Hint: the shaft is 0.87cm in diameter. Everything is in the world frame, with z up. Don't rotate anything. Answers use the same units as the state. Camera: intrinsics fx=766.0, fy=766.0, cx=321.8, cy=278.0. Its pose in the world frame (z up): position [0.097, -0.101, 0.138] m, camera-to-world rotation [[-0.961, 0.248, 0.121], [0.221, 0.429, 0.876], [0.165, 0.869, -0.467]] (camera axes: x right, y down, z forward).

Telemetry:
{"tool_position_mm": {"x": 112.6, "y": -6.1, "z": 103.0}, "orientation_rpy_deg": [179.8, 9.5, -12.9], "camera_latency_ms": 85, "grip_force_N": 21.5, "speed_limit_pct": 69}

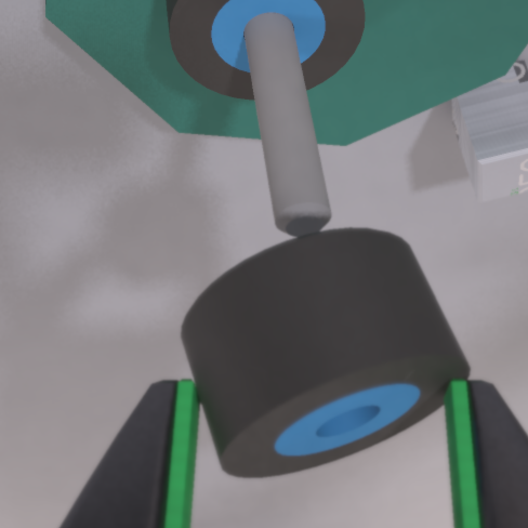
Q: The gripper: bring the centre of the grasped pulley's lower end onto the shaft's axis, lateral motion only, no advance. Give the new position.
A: {"x": 110.3, "y": -3.7, "z": 103.0}

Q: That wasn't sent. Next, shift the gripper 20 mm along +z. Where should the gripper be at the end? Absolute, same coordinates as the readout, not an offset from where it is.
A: {"x": 112.6, "y": -6.1, "z": 123.0}
